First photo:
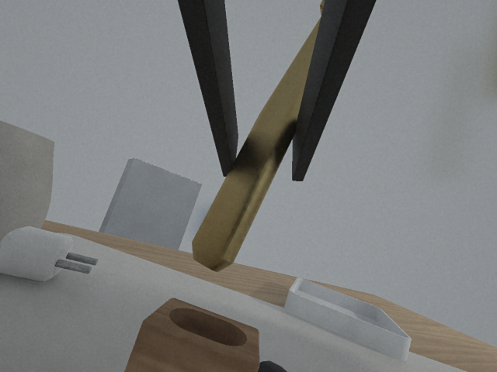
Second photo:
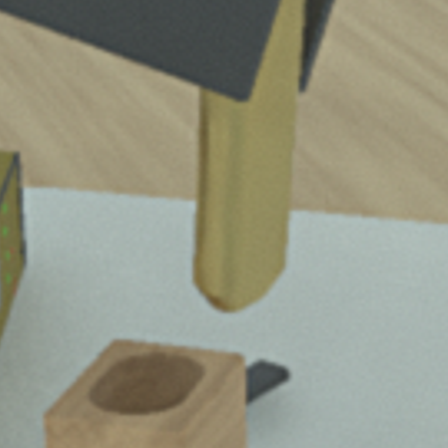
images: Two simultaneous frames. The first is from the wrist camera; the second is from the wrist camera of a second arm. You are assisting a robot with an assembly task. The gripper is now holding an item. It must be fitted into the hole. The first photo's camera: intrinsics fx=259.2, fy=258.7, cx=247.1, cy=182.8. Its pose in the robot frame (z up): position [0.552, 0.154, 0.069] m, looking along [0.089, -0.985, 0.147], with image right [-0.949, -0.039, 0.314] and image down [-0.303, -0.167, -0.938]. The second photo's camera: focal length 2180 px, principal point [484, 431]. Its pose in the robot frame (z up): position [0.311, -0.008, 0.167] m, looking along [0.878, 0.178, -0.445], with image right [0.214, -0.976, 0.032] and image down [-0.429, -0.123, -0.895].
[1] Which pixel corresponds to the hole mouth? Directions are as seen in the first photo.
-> [208, 325]
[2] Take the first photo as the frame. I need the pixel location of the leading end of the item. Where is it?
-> [205, 265]
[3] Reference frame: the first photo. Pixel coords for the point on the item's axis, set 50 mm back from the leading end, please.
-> [276, 124]
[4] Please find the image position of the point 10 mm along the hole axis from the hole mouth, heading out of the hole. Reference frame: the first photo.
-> [222, 283]
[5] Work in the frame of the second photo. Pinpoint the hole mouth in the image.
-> [147, 383]
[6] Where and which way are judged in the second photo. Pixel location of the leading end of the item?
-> [238, 297]
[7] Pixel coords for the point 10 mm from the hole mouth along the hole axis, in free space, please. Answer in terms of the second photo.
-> [144, 313]
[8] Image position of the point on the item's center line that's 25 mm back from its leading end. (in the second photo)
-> [247, 128]
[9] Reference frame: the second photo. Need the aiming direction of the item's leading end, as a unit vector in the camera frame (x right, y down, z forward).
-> [-0.11, 0.81, 0.57]
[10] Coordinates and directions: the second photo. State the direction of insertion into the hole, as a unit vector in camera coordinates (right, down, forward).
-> [-0.03, 0.89, 0.45]
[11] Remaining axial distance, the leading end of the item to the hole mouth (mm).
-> 10.7 mm
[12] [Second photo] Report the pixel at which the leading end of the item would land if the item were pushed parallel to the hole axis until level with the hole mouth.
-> [239, 371]
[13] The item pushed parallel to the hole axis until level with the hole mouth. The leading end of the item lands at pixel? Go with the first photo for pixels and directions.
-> [192, 302]
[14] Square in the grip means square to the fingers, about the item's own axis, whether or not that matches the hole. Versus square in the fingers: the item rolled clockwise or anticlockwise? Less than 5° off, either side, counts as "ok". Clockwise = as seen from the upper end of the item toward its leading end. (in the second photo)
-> Clockwise
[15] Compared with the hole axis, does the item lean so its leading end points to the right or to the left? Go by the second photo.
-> Left
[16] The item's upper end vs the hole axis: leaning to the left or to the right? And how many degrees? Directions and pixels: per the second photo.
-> Right, 3°
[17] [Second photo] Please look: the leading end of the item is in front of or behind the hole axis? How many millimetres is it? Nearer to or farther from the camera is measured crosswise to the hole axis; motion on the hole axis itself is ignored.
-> Behind, 2.9 mm
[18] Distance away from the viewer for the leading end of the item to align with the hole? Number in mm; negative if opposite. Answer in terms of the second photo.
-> -2.9
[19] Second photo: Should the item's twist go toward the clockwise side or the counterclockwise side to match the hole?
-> counterclockwise
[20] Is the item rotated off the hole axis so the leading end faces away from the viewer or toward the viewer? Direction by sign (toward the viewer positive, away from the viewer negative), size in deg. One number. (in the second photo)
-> -9
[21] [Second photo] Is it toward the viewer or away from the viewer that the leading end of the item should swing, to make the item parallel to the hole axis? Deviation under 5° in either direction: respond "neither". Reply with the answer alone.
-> Toward
